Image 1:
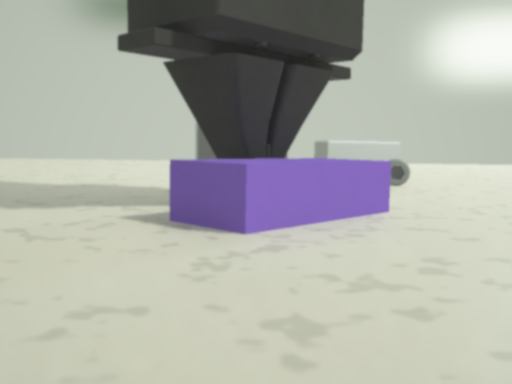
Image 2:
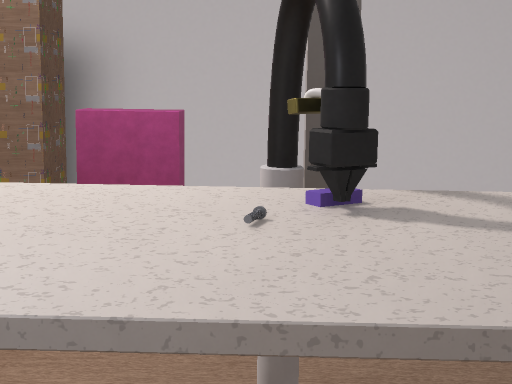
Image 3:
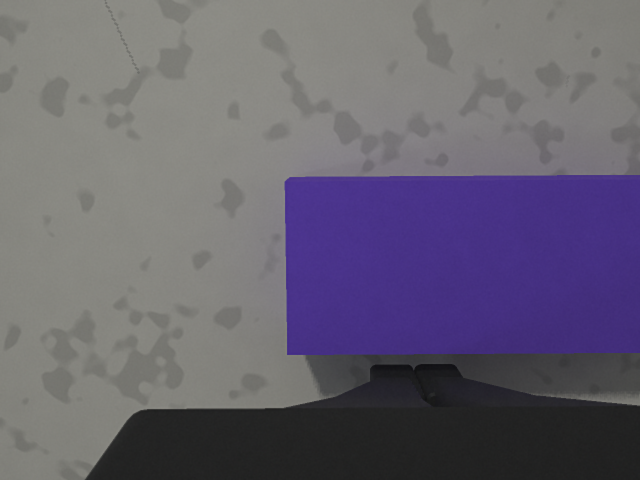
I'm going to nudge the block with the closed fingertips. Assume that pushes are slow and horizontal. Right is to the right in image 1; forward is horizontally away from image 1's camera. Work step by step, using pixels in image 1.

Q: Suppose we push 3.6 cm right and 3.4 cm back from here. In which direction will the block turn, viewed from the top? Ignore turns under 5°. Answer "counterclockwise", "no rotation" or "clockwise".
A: Center of mass: [290, 188]
Path: [249, 182] to [343, 190]
Looking along the push, its line passes 1.4 cm left of the center of mass.
Pushing on the left turns it clockwise.
Answer: clockwise
